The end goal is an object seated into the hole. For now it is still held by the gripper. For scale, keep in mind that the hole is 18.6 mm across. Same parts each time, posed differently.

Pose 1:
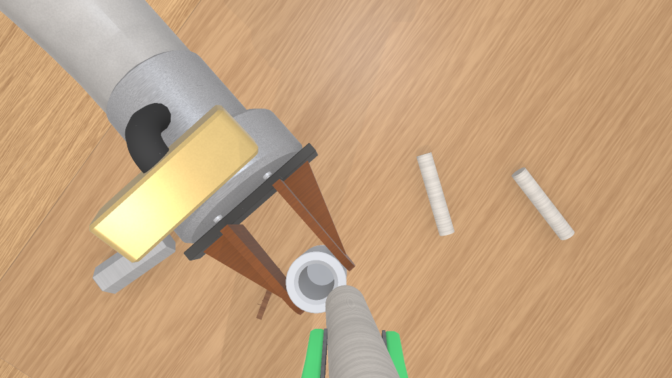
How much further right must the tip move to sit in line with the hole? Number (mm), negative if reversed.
-15.1
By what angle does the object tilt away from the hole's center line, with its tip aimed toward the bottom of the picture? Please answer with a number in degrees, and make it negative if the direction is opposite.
-2.6
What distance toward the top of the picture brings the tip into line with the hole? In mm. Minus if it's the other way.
6.9
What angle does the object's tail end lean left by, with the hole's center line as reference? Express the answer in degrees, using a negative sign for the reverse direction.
-3.8
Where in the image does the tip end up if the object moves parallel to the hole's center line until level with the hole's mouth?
(345, 296)

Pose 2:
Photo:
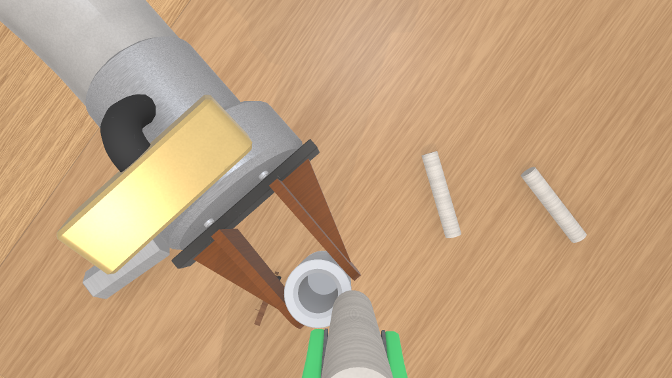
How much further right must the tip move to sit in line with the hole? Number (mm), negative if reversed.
-16.0
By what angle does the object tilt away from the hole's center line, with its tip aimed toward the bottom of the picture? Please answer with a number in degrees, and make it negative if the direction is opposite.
0.3
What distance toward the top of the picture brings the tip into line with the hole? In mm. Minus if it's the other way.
7.3
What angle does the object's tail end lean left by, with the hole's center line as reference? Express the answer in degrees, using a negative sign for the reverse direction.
0.0
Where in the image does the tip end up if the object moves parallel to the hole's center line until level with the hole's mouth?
(352, 310)

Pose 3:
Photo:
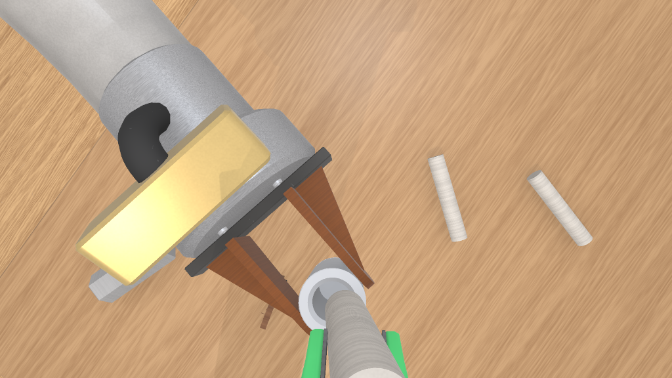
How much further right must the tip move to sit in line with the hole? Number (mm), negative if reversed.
-5.9
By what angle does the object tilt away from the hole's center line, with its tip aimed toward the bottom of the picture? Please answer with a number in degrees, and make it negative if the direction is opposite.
0.2
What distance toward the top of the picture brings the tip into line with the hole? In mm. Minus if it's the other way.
3.3
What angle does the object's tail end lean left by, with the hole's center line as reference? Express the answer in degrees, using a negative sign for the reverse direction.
-4.1
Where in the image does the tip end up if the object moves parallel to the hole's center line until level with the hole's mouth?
(345, 309)

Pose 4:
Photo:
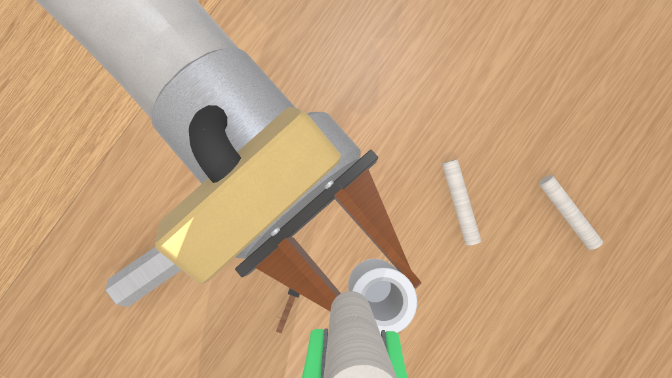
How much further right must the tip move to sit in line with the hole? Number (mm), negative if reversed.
15.7
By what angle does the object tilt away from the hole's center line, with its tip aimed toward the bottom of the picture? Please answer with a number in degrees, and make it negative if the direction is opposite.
0.0
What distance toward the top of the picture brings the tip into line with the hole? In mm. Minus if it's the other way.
3.5
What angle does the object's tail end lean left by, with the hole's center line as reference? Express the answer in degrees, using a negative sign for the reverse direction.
0.1
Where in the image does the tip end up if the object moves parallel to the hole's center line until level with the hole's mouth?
(350, 309)

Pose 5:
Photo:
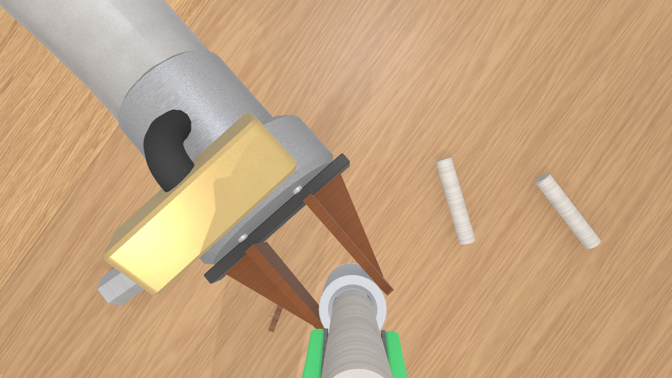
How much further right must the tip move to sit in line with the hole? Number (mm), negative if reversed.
0.0
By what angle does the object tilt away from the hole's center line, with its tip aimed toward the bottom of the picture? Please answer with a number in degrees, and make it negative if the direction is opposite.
0.0
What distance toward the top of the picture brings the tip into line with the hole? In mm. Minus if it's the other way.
0.0
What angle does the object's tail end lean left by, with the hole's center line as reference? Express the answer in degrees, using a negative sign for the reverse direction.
0.0
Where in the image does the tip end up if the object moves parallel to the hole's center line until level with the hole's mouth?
(352, 309)

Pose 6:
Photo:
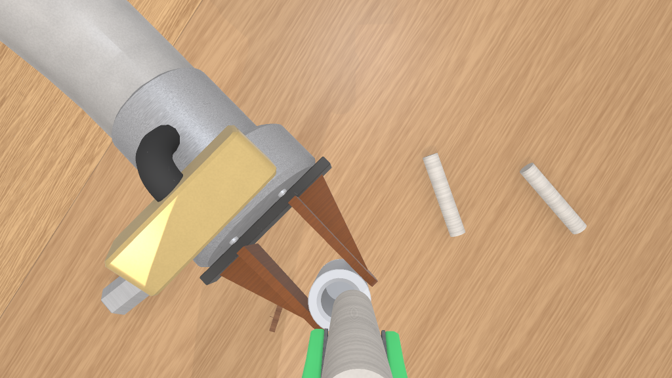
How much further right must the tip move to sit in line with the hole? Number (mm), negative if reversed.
-6.3
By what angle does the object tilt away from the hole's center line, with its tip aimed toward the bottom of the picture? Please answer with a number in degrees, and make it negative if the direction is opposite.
0.0
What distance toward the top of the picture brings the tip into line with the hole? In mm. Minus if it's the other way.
0.9
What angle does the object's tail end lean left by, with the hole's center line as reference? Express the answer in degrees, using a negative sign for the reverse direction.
0.0
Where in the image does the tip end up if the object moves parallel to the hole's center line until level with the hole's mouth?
(352, 303)

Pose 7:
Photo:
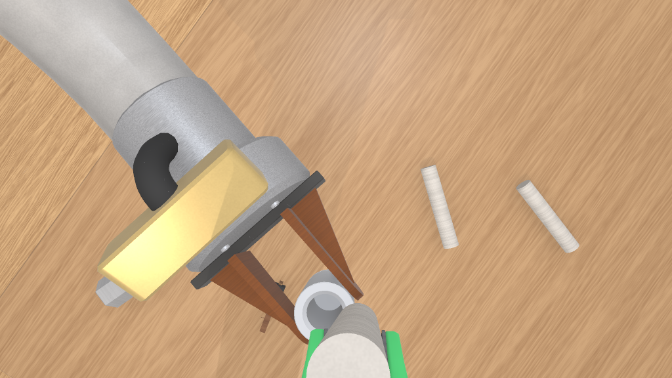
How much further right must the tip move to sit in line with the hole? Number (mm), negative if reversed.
-16.1
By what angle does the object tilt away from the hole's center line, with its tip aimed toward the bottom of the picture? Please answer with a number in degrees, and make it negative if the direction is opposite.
7.7
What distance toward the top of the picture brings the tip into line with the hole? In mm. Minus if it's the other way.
-0.2
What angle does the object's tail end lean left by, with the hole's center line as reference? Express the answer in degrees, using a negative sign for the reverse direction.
2.6
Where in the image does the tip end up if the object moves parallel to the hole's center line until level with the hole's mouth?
(356, 313)

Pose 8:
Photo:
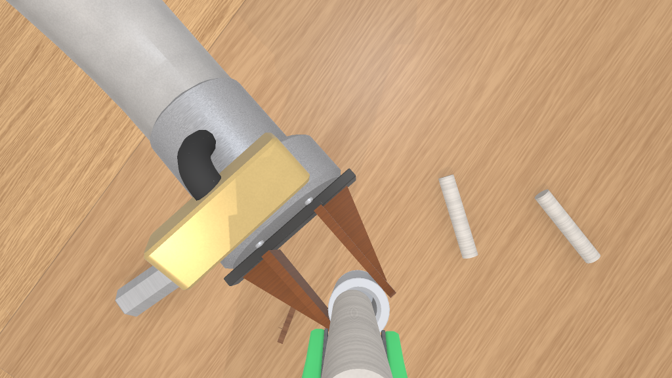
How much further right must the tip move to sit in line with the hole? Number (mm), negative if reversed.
3.0
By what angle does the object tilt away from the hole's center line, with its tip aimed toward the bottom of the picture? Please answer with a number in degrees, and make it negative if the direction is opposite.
-2.7
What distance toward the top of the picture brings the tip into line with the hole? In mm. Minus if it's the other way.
-3.2
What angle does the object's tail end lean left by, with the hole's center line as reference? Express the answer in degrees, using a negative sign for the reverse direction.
-0.9
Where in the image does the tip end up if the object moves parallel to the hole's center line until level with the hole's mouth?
(352, 302)
